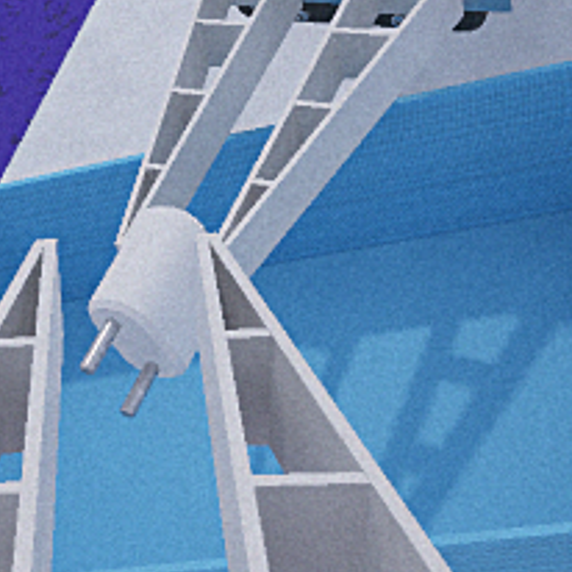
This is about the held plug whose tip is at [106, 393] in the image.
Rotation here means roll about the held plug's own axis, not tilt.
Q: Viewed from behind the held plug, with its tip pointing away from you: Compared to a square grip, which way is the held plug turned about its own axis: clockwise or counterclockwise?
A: Clockwise
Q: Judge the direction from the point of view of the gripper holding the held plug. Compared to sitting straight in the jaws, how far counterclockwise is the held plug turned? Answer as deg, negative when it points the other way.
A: -17
